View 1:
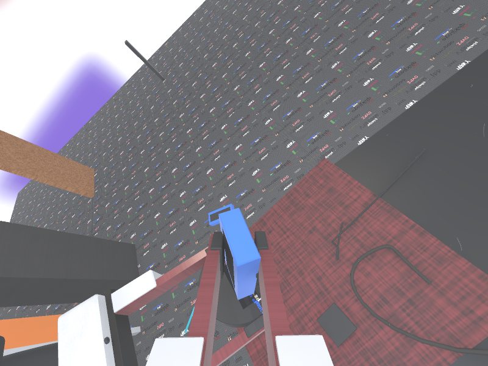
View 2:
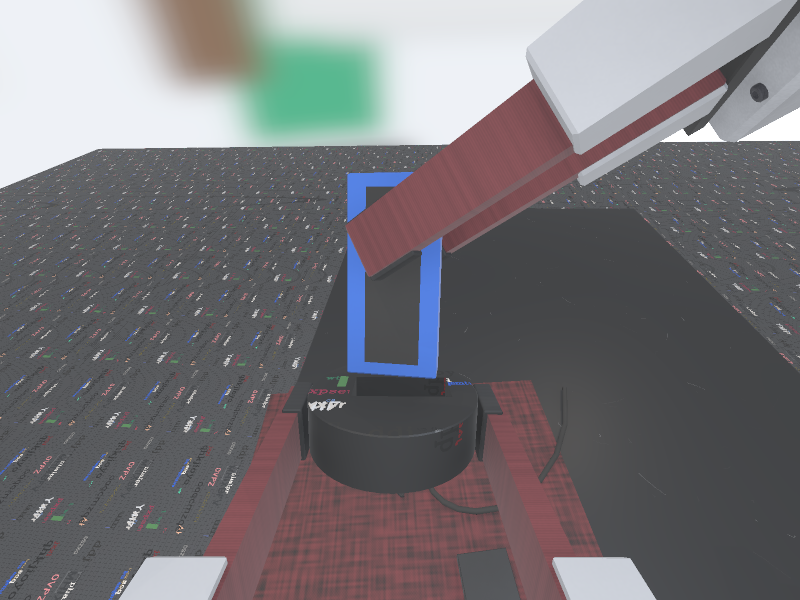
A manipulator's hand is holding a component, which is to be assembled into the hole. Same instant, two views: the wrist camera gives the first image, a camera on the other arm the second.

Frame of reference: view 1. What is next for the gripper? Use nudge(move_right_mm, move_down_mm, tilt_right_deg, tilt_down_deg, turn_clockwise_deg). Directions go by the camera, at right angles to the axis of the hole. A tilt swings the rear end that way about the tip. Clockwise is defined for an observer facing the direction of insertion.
nudge(1.5, 2.8, -4, 2, -10)
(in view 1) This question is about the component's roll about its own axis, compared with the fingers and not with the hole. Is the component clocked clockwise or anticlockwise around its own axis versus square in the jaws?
anticlockwise
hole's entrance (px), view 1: (240, 281)
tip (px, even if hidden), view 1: (238, 275)
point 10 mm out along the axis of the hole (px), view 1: (240, 278)
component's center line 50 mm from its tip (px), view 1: (238, 251)
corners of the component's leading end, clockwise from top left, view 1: (225, 260), (238, 255), (252, 293), (238, 299)
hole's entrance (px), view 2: (401, 386)
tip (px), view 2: (393, 370)
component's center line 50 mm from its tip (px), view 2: (396, 245)
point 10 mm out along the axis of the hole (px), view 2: (401, 362)
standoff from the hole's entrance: 6.7 mm
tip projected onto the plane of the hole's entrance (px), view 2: (393, 385)
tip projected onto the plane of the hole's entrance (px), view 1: (239, 277)
